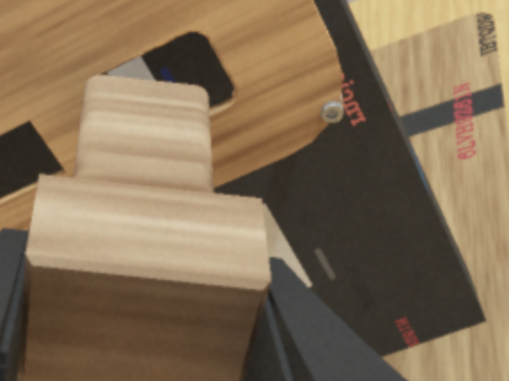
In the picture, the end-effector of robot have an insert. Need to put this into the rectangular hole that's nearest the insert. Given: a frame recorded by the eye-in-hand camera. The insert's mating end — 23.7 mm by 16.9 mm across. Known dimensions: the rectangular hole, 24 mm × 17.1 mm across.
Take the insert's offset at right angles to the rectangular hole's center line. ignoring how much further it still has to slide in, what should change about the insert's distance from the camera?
make it closer
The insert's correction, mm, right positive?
4 mm
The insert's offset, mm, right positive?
-4 mm
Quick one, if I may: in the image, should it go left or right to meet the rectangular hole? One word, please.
right
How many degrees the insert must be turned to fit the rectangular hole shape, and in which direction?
36° counterclockwise
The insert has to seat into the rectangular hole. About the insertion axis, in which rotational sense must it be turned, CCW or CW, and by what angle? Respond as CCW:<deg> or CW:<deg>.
CCW:36
